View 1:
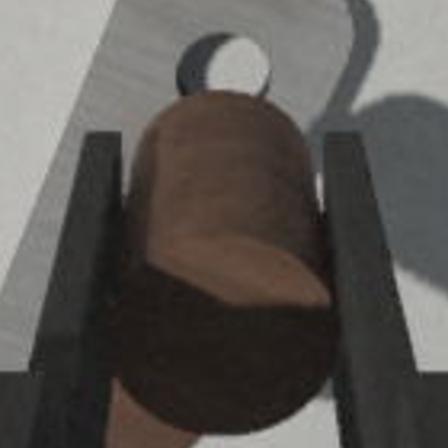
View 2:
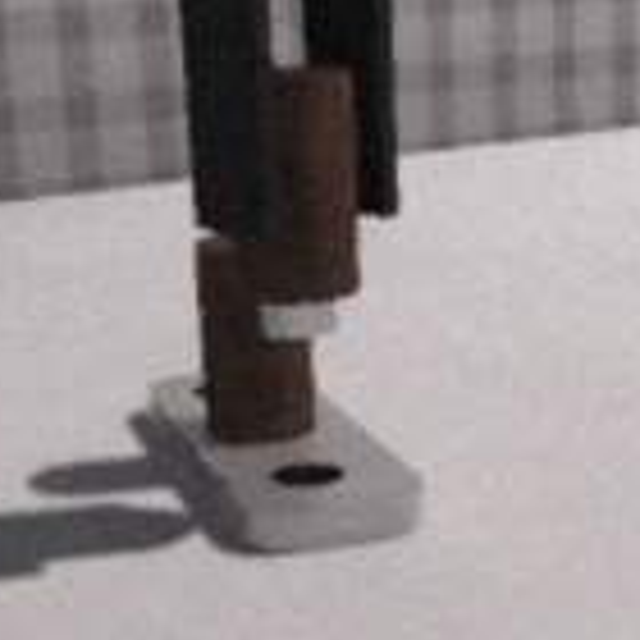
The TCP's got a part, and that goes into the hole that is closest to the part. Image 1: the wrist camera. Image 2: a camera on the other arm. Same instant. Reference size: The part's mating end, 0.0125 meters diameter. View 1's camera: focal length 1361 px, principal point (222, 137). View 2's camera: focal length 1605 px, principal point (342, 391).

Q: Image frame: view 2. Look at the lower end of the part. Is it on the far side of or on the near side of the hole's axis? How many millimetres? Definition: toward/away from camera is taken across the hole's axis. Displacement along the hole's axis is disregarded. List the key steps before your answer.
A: View 2: leading end at (300, 330), hole at (307, 474)
View 1: leading end at (222, 152), hole at (223, 78)
Let g be the gap along the axis, d the offset away from view 2's camera, and s the offset to the right in view 2
s ≈ 0.1 mm
In view 2 it looks 24.2 mm out along the axis: 0.95 g + 0.32 d = 24.2
In view 1 it looks -0.1 mm across the axis (right is positive): -0.62 d - 0.78 s = -0.1
Solving: g = 25.5 mm, d = 0.0 mm
So: 0.0 mm

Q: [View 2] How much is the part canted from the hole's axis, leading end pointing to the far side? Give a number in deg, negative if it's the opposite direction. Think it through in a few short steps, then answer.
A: If it were straight, the part would be seen about 76° from end-on
It's seen about 76° from end-on
Its back end leans 76 - 76 = 0°
So: 0
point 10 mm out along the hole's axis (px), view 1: (223, 104)
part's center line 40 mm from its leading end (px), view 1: (222, 325)
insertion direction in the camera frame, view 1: [0.00, -0.38, 0.92]
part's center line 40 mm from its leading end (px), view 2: (287, 88)
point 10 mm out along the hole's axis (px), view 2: (304, 419)
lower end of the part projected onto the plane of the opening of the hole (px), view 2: (308, 474)
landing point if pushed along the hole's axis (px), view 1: (222, 77)
